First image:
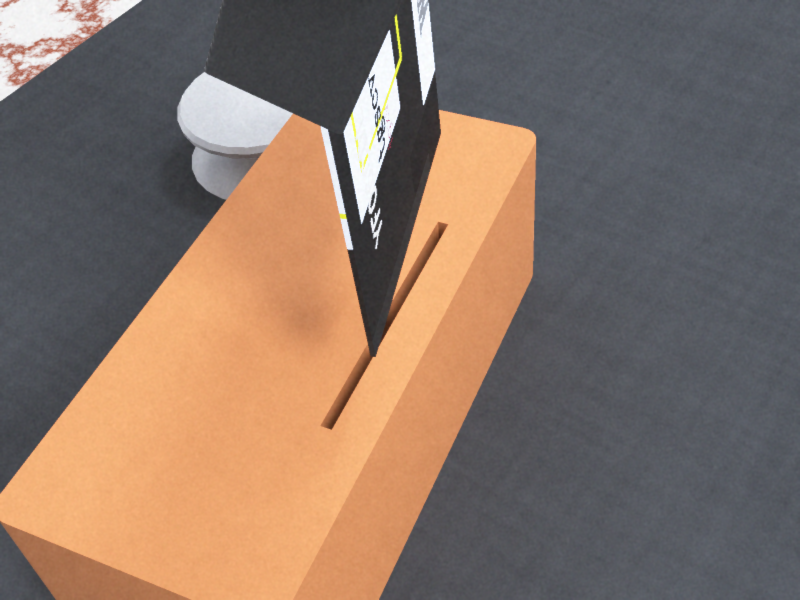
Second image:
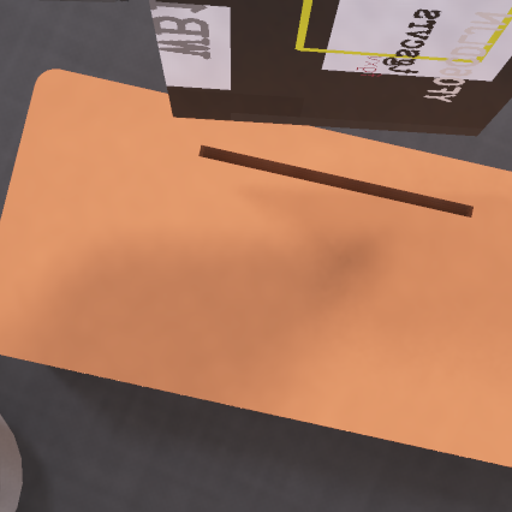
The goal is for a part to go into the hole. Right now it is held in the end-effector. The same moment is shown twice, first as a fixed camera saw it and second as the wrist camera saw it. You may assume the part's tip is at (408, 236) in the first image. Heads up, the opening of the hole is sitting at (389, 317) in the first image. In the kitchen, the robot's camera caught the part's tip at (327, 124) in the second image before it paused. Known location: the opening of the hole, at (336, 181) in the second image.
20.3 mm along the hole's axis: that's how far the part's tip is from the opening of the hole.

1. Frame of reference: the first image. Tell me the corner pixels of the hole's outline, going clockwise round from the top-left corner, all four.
(437, 221), (448, 224), (331, 429), (320, 425)

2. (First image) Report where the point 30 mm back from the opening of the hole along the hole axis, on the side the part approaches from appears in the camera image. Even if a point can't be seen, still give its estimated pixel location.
(374, 204)

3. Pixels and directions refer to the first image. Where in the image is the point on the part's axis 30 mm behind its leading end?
(390, 110)

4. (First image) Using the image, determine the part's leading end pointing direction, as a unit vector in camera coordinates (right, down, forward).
[0.10, 0.62, 0.78]

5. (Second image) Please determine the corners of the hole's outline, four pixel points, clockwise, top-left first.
(201, 144), (473, 206), (471, 217), (198, 156)

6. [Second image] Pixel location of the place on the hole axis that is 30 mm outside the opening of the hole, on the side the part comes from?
(345, 134)

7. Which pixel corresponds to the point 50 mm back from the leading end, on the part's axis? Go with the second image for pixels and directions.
(368, 1)

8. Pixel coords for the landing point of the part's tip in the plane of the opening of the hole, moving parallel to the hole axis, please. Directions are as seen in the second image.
(323, 157)

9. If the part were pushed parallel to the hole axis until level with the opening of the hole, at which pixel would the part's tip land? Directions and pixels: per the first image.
(416, 309)

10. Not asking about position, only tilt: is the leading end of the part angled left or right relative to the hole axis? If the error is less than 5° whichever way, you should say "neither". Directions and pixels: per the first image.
neither

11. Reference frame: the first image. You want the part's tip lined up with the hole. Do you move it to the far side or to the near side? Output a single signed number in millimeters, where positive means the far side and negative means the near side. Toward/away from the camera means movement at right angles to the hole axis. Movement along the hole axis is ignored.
-1.2

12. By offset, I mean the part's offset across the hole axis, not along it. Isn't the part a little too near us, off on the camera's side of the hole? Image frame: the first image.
No

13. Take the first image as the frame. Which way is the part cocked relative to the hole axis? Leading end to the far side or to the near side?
Far side

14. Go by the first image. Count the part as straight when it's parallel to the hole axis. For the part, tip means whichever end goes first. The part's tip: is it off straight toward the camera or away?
Away, by 3°.

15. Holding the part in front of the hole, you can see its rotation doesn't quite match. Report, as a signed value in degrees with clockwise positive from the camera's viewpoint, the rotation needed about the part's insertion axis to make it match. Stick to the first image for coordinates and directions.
+11 degrees

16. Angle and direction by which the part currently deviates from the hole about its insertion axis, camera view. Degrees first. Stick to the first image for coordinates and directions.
11° counterclockwise

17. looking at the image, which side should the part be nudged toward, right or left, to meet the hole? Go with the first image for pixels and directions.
left

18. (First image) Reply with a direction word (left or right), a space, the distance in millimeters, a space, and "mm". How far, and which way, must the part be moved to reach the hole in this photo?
left 5.4 mm
